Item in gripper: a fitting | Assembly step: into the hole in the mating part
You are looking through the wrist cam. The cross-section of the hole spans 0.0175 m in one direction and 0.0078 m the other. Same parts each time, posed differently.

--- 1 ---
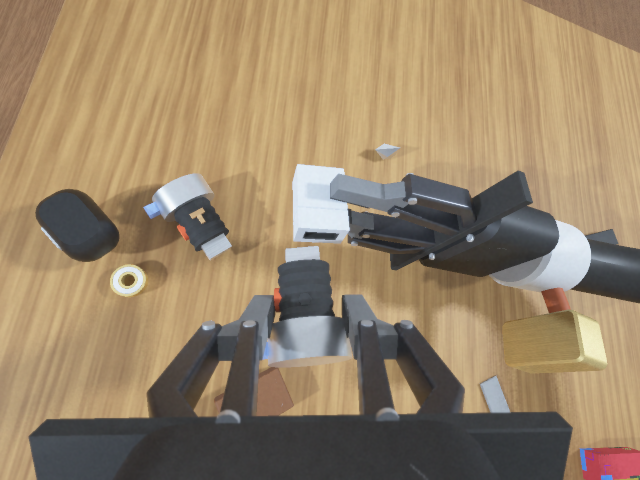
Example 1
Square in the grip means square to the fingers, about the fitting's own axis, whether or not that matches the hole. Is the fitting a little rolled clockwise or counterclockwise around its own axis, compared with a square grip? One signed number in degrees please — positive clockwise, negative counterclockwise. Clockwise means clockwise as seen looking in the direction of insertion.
-3

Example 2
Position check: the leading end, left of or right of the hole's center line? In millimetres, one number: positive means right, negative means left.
-10.0
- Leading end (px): (302, 250)

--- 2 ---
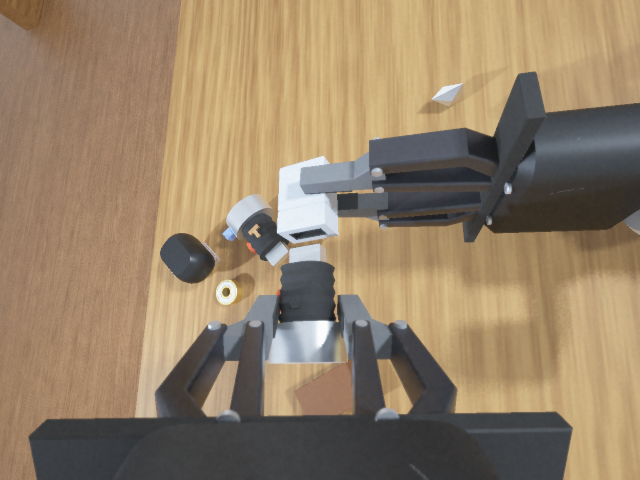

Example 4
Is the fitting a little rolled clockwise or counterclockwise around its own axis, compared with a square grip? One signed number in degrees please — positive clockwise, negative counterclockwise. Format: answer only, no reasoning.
-27

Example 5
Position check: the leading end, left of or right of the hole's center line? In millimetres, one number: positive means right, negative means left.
-0.1
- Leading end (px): (307, 248)
